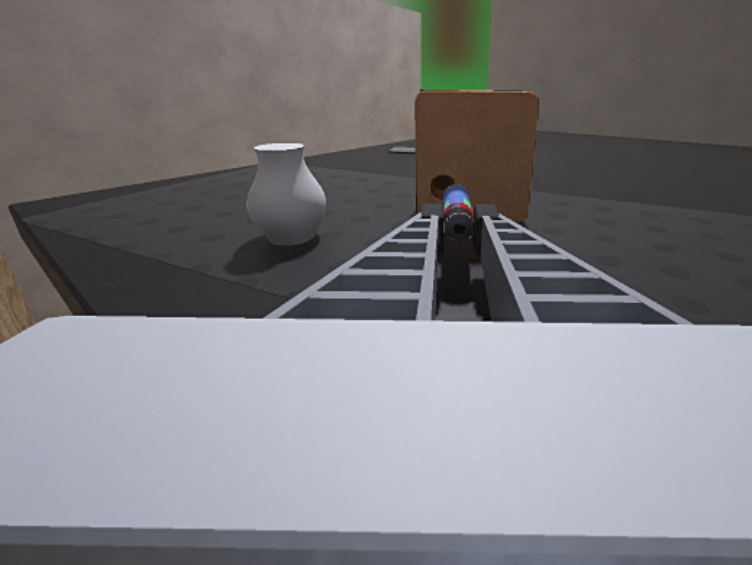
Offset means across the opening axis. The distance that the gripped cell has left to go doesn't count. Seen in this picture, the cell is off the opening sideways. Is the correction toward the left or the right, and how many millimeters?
Toward the left, 7.6 mm
